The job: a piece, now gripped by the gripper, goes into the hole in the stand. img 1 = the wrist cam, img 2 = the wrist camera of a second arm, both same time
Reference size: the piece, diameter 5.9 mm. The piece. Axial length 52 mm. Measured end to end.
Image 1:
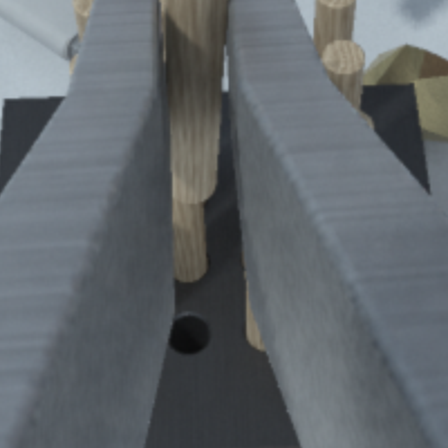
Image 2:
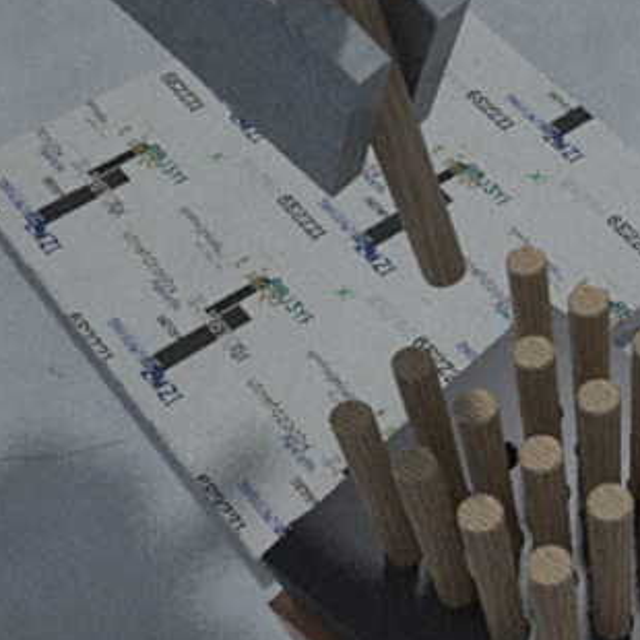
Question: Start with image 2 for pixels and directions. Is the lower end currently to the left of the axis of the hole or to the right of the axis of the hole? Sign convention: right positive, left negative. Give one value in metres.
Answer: -0.0023

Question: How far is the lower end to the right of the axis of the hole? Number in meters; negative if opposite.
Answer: -0.0023

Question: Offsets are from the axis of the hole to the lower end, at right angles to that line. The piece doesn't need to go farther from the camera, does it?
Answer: Yes, it does.

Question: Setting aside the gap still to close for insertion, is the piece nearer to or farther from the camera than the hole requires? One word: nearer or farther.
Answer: nearer

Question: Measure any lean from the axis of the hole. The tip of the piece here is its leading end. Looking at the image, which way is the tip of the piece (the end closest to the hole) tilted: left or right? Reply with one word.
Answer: right

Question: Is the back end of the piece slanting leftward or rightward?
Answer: It slants leftward.

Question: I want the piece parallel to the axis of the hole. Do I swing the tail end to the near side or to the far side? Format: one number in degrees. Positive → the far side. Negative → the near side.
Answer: -3.0
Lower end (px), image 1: (191, 182)
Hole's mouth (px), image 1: (188, 333)
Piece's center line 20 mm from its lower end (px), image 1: (193, 102)
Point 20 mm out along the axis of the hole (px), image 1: (182, 271)
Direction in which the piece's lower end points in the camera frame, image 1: [-0.04, 0.52, 0.85]
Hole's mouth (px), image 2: (499, 456)
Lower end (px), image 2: (445, 272)
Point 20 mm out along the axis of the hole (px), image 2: (485, 384)
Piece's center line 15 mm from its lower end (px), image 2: (411, 178)
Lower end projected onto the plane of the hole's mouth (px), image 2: (486, 462)
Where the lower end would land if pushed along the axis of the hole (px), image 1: (203, 338)

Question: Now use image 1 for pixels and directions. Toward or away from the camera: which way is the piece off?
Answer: Toward the camera

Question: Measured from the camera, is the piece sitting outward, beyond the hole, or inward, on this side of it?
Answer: Inward

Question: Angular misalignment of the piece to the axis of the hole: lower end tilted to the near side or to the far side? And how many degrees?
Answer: 6.3 deg to the far side
